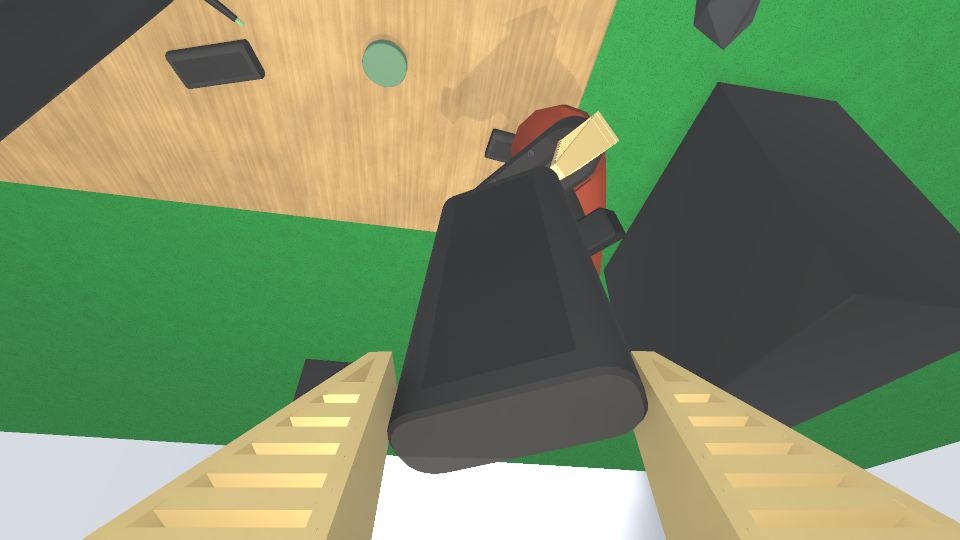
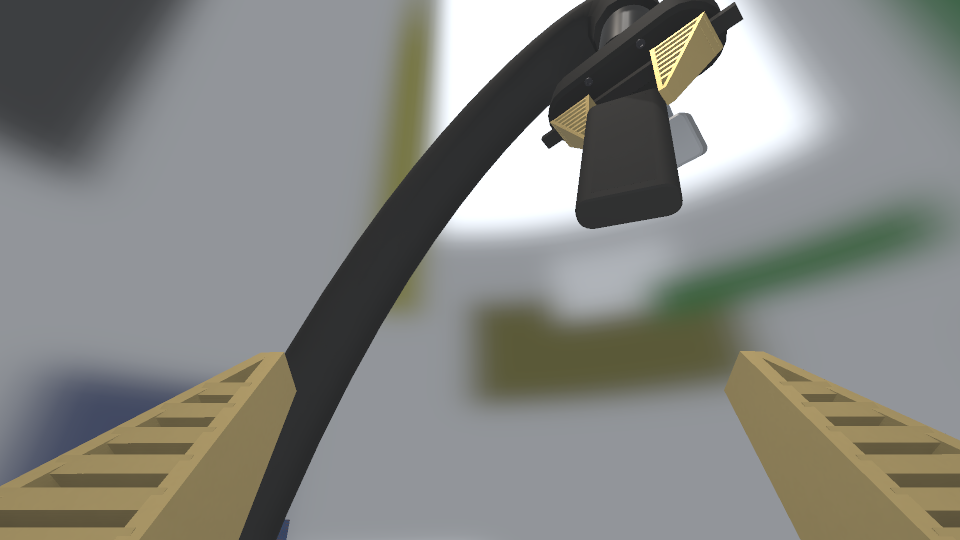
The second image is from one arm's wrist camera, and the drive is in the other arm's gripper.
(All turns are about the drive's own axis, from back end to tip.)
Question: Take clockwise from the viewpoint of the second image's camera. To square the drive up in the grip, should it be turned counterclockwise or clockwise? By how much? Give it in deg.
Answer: counterclockwise, 20°
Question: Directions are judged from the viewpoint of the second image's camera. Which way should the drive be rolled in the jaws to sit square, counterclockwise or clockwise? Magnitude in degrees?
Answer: counterclockwise, 20°
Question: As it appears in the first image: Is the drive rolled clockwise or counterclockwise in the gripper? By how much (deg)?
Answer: counterclockwise, 20°
